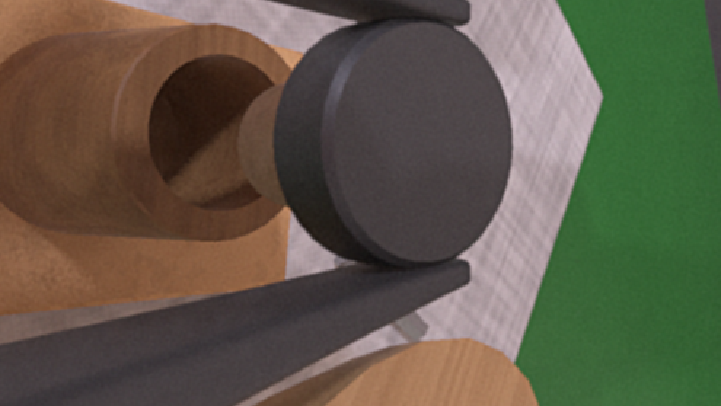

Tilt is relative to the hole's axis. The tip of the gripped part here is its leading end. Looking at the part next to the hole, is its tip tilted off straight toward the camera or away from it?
Its tip is tilted off away from the camera.
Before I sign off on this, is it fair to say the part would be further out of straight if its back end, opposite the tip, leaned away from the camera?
No
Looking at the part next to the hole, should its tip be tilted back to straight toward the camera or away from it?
Its tip should be tilted back toward the camera.
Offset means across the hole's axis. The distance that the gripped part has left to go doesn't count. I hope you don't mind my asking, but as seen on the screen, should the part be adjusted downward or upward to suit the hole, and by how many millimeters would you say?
Upward, 2 mm
